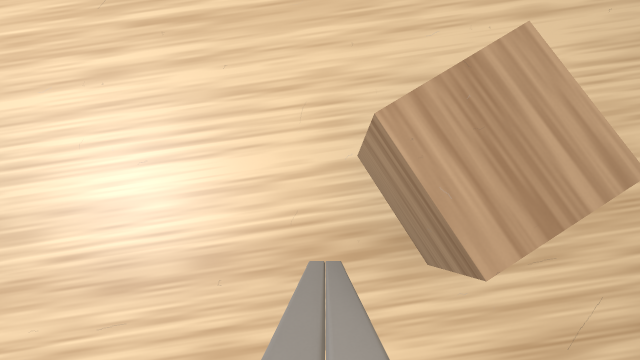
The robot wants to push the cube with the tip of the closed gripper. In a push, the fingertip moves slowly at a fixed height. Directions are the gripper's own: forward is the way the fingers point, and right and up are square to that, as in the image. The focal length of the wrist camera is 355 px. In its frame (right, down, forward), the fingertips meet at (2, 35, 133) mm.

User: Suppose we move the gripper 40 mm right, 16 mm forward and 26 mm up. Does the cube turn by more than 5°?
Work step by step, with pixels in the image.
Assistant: The push goes from (325, 272) to (427, 191).
In the image, it goes mostly right.
The center of mass is at (469, 163). Projected to the push's height, it's at (460, 168).
The push's line passes through the center of mass.
Pushing right, through the center of mass, slides it with almost no turn.
Answer: No

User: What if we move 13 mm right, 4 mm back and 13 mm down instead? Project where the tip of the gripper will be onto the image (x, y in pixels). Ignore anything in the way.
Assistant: (360, 307)
